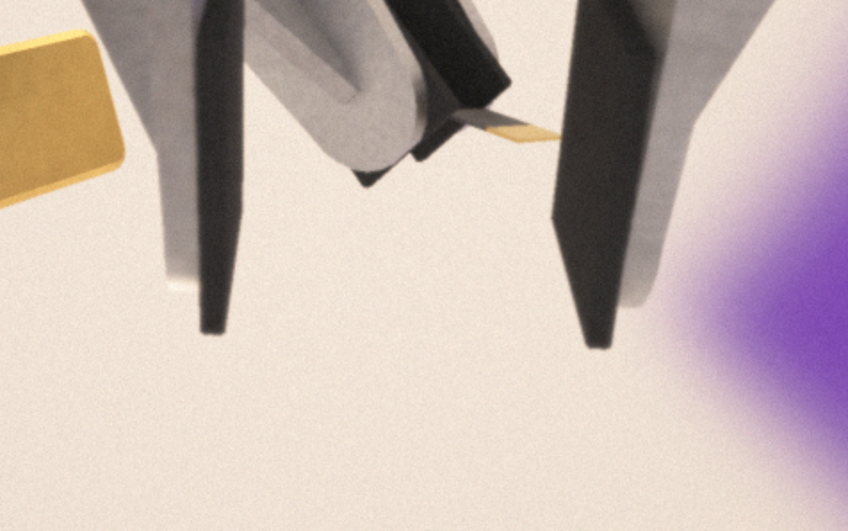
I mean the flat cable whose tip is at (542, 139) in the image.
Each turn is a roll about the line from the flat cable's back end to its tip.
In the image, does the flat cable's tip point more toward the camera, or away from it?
Toward
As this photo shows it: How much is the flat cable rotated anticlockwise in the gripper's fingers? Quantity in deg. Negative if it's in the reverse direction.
-14
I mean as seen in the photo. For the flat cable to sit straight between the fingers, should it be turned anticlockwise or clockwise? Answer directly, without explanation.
Anticlockwise
